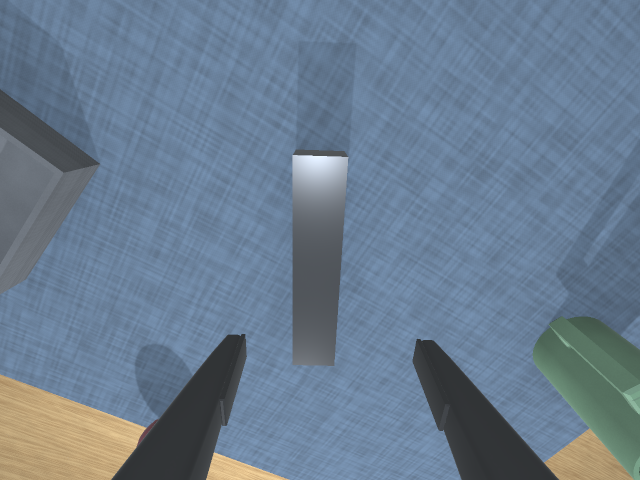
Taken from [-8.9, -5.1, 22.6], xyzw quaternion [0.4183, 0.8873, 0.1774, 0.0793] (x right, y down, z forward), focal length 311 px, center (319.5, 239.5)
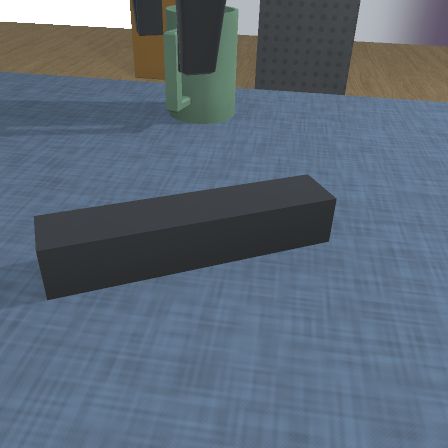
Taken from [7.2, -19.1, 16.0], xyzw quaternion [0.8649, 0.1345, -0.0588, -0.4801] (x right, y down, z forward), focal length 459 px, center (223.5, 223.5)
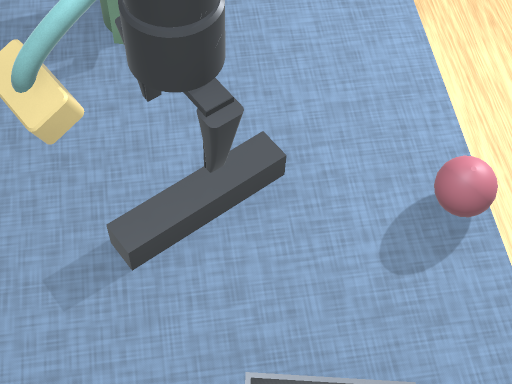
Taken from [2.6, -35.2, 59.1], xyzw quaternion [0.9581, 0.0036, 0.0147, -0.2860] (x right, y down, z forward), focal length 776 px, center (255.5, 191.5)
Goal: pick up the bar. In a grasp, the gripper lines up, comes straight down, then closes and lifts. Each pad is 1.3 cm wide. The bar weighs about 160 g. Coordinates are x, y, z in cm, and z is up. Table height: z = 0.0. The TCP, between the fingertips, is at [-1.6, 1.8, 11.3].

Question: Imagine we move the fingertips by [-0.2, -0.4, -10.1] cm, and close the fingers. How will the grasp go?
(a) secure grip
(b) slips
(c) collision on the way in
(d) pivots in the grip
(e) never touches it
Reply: a

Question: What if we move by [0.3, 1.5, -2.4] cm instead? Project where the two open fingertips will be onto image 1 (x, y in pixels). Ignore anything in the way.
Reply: [275, 331] and [416, 335]

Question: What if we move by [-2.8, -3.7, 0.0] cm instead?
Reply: [208, 255] and [400, 262]

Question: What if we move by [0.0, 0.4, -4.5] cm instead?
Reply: [268, 296] and [397, 300]

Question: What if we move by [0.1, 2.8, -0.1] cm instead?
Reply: [294, 374] and [452, 378]
